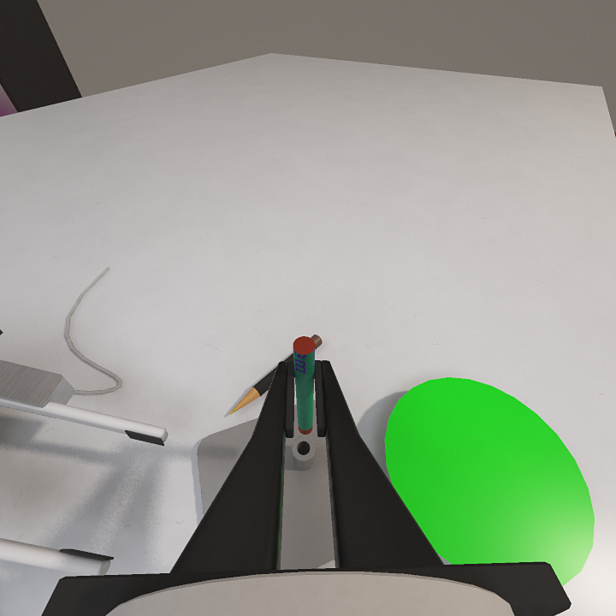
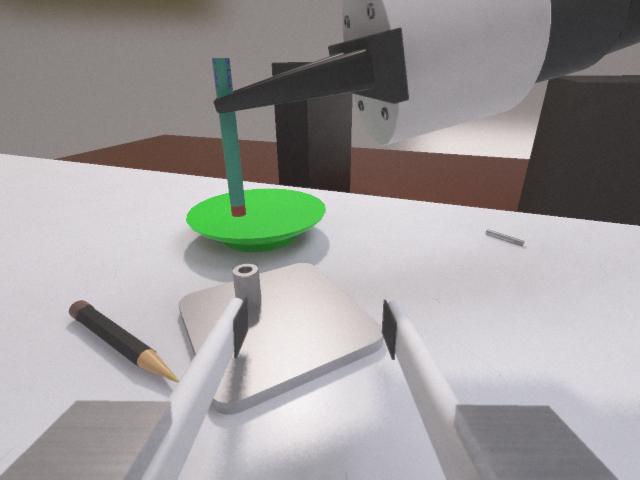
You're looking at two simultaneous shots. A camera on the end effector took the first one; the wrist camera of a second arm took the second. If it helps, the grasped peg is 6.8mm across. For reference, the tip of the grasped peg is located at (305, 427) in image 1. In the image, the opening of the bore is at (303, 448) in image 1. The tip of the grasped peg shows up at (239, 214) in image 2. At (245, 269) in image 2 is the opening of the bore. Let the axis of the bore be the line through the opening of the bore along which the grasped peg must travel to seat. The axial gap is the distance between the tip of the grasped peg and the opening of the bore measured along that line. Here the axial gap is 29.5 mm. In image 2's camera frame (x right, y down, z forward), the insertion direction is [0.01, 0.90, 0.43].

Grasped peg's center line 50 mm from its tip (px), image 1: (304, 372)
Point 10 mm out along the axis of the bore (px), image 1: (303, 441)
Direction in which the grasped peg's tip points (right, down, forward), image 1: [0.00, 0.68, 0.74]
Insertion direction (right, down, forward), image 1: [0.00, 0.68, 0.74]
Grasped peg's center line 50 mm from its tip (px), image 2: (225, 101)
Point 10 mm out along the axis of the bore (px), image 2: (243, 252)
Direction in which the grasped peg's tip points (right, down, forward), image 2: [0.01, 0.90, 0.43]
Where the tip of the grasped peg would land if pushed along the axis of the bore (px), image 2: (245, 268)
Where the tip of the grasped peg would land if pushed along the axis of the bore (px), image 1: (305, 447)

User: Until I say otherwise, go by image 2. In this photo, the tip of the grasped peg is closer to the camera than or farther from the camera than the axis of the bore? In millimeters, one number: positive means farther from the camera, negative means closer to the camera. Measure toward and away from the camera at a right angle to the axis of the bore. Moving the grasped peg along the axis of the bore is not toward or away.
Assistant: 1.2

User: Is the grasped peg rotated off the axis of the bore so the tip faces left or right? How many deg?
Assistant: 0°

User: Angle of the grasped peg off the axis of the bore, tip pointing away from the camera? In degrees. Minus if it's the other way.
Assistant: 0
